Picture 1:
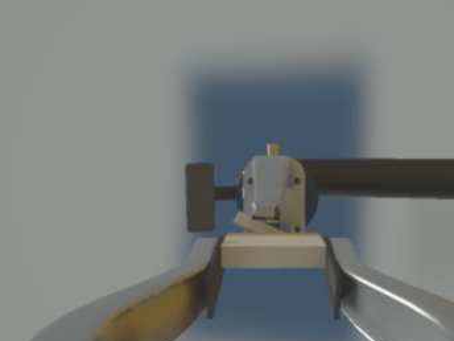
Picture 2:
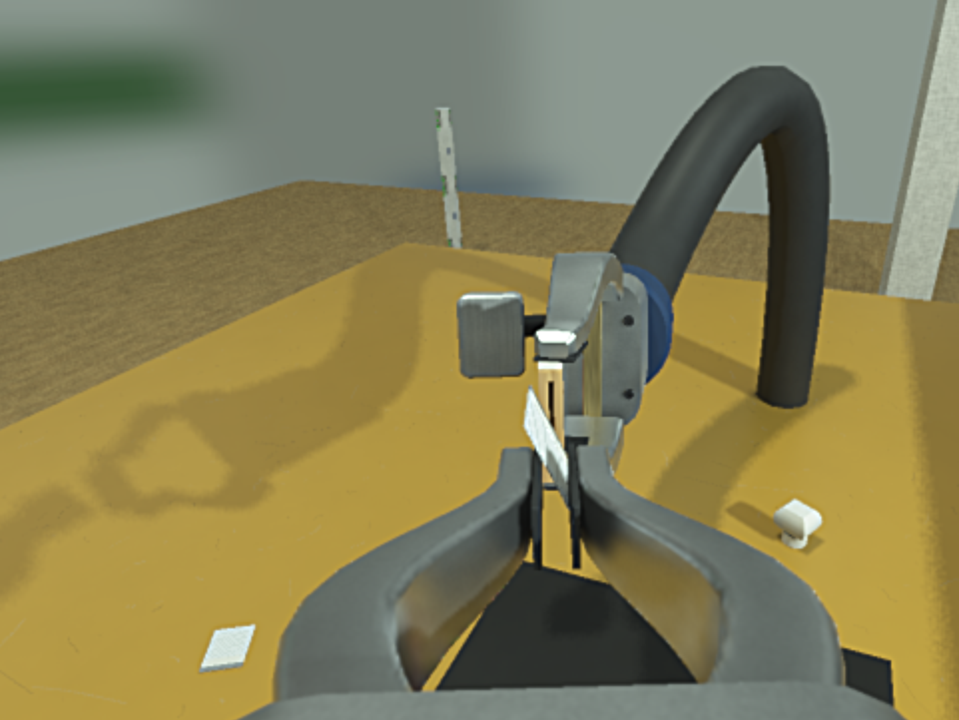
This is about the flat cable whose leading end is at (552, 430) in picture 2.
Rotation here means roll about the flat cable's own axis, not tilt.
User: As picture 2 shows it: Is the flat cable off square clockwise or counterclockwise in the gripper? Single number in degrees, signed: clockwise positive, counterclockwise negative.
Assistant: -25
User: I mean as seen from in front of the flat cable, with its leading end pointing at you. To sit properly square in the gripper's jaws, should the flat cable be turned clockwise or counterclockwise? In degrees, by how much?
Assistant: Counterclockwise, 25°
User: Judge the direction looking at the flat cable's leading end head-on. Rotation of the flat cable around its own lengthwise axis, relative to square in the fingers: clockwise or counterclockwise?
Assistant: Clockwise
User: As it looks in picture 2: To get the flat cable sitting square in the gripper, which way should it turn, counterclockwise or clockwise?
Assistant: Clockwise
